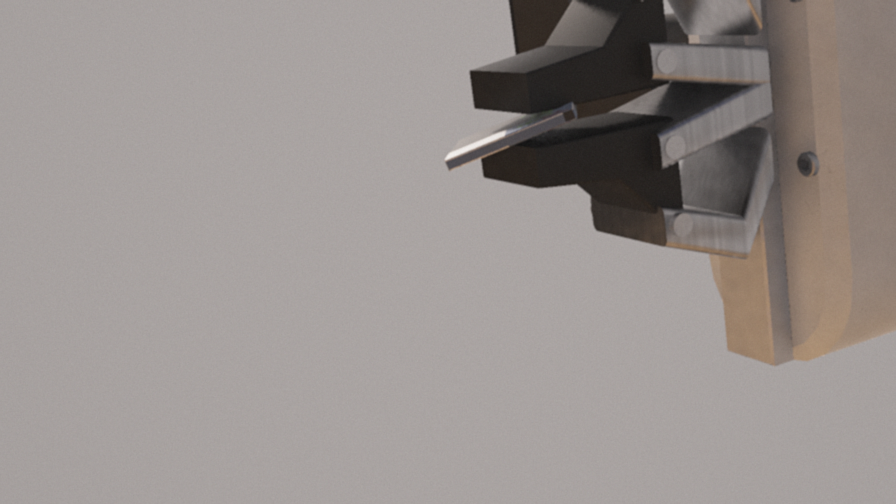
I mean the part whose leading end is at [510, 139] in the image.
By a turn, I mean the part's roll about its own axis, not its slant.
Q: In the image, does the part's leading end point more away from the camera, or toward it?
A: toward
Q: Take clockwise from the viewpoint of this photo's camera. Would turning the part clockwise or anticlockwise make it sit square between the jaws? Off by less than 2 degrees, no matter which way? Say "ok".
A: clockwise
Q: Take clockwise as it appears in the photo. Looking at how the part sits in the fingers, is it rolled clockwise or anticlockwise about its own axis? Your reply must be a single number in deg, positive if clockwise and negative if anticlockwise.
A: -15.4
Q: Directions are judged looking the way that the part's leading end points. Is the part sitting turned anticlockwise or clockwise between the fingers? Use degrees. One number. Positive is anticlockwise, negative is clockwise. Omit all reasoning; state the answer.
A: -15.4
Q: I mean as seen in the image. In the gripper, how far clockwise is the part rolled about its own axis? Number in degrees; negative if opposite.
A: -15.4
